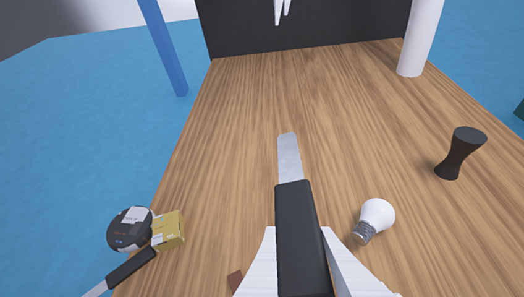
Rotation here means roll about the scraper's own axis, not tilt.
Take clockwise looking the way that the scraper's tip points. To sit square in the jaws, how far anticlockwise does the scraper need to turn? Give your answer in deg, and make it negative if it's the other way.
-14.2

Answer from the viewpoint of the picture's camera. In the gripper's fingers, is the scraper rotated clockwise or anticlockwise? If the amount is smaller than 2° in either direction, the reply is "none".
anticlockwise

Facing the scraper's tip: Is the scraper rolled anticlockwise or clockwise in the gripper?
clockwise

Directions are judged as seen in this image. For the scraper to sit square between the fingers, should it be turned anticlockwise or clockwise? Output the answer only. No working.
clockwise
